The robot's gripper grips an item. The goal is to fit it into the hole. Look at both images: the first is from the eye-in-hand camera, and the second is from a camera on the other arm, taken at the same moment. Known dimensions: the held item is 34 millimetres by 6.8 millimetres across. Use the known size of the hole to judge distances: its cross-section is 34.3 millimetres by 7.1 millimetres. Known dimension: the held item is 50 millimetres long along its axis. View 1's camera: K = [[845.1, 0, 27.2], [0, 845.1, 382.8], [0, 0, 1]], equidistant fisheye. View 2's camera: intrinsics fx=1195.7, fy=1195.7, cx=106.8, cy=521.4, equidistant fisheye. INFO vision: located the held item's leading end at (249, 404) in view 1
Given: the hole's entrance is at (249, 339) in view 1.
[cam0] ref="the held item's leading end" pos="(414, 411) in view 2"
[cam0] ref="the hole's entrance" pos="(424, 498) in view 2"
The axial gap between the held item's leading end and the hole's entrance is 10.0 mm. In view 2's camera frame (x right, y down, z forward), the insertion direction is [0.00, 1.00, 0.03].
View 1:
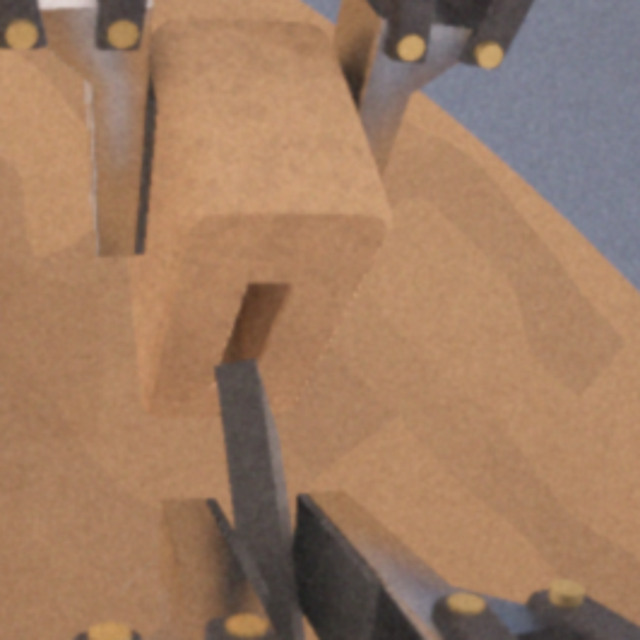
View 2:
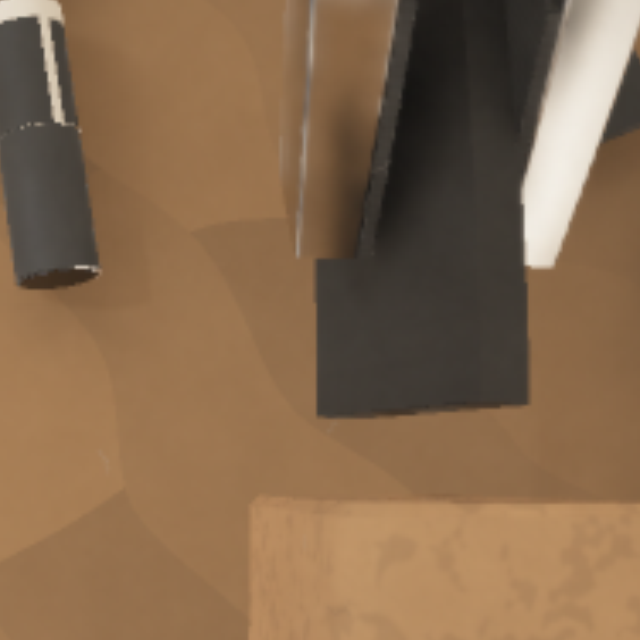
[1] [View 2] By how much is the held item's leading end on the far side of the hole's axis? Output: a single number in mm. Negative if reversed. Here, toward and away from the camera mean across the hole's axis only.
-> 5.1
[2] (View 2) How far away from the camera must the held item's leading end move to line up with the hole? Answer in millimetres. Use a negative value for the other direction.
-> -5.1
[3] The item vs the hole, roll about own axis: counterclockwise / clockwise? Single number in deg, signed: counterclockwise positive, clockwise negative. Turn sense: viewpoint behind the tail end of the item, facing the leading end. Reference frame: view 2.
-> 20
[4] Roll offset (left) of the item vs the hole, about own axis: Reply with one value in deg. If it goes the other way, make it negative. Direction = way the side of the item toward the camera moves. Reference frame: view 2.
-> -20
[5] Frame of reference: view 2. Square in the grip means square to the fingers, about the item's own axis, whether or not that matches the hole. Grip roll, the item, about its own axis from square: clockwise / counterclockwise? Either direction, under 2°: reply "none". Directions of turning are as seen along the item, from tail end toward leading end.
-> counterclockwise
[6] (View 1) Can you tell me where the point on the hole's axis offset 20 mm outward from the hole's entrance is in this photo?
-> (265, 444)
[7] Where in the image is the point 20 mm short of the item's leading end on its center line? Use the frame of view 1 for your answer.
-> (264, 512)
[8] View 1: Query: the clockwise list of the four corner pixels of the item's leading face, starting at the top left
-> (213, 365), (255, 356), (279, 435), (244, 442)
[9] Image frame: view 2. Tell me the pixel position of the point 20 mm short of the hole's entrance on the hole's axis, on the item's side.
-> (422, 321)
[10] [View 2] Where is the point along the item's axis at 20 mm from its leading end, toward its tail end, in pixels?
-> (411, 244)
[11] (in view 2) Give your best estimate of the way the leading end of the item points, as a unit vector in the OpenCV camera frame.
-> [0.00, 1.00, 0.03]
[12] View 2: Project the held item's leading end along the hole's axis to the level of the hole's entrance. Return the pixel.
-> (414, 497)
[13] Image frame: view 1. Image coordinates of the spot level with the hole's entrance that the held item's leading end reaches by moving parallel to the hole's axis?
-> (242, 354)
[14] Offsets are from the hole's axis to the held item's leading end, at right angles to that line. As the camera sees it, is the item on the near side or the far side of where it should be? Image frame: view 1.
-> the far side
